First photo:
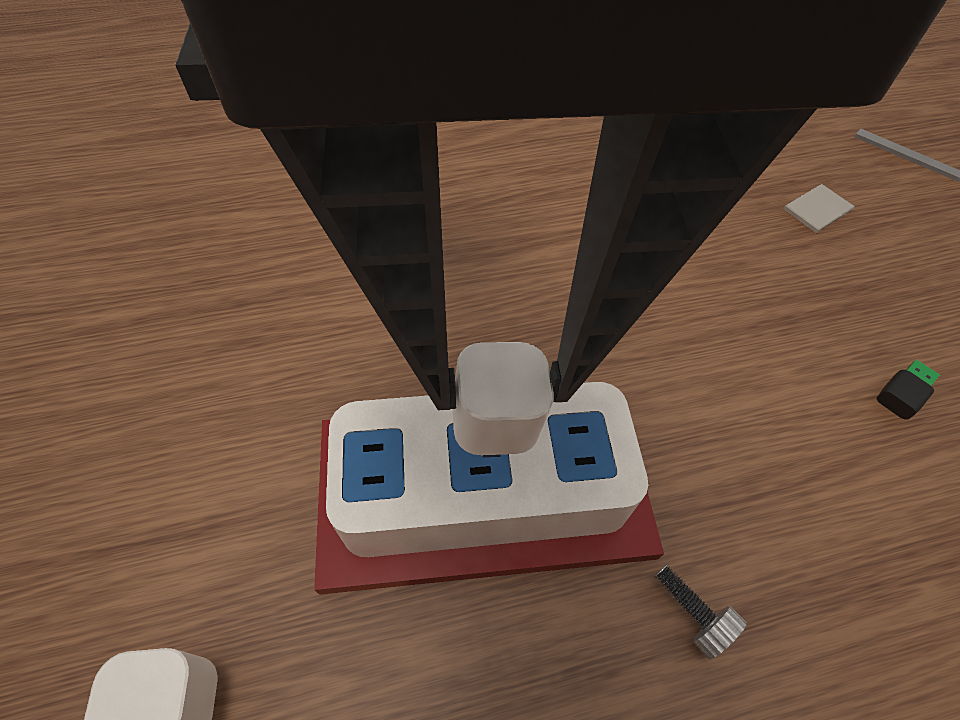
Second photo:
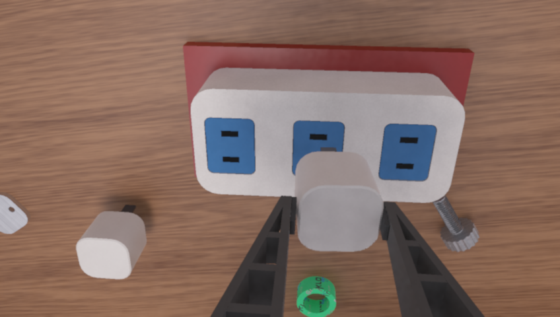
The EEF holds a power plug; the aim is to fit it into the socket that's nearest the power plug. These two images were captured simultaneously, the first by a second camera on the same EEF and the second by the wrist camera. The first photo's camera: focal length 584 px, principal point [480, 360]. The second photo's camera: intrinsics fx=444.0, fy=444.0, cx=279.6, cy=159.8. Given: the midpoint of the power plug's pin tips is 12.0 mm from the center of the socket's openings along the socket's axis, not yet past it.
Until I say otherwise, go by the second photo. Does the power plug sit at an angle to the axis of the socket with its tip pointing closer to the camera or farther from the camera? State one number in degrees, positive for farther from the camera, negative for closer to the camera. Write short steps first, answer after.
If it were straight, the power plug would be seen about 28° from end-on
It's seen about 29° from end-on
Its back end leans 29 - 28 = 1° farther from the camera, so its tip points closer to the camera
Answer: -1

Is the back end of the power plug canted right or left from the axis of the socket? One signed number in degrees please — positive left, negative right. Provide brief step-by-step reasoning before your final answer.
Tip at [326, 162]
30 mm back along its center line: [335, 201]
If it were straight, that would be at [329, 201]
The difference has a component of 6.6 px right
At about 2.82 px/mm, that's 6.6 / 2.82 = 2.3 mm
Its back end leans asin(2.3 / 30) = 4° that way, so its tip points left
Answer: -4

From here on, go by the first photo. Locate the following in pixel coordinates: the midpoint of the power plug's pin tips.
[489, 439]

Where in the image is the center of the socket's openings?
[478, 454]

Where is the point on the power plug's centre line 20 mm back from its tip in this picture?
[496, 412]

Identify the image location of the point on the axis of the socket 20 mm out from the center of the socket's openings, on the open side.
[479, 430]

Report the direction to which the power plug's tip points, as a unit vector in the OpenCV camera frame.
[-0.10, 0.54, 0.84]

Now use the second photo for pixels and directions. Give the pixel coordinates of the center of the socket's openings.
[317, 150]

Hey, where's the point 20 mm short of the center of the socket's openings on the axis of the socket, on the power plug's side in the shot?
[318, 171]

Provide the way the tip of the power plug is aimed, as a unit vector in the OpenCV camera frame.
[-0.01, -0.46, 0.89]

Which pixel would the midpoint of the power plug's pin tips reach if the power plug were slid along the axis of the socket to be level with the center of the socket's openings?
[325, 149]

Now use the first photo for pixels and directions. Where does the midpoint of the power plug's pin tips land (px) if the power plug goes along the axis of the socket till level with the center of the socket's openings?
[488, 452]
